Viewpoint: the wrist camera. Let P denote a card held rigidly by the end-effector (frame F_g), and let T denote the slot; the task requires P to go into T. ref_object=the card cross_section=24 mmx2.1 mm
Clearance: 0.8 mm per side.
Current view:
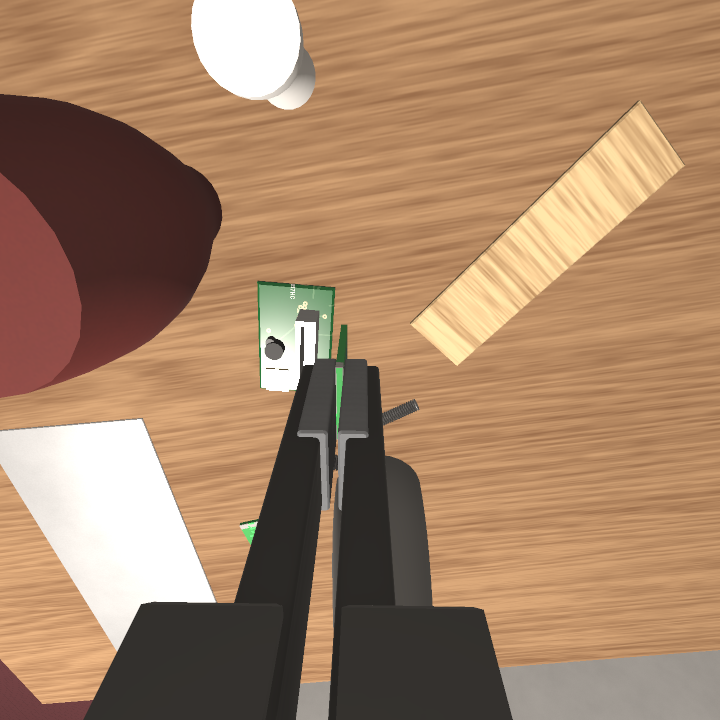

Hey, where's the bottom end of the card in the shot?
(344, 356)
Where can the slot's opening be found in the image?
(304, 357)
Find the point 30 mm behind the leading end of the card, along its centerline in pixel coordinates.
(340, 401)
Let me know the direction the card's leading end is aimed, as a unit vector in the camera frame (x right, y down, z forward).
[0.01, -0.44, 0.90]
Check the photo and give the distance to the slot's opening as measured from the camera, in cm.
16.5 cm
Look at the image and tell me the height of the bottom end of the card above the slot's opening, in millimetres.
16 mm
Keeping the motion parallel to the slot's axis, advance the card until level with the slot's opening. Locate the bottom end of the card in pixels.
(346, 338)
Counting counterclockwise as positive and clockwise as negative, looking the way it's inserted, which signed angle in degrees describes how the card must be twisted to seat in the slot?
-4°
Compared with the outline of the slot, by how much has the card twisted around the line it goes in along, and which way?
Anticlockwise, 4°.
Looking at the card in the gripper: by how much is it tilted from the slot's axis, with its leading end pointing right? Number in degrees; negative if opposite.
0
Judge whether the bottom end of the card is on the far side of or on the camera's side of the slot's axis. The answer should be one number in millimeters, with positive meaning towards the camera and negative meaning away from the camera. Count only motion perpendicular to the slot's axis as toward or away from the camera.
12
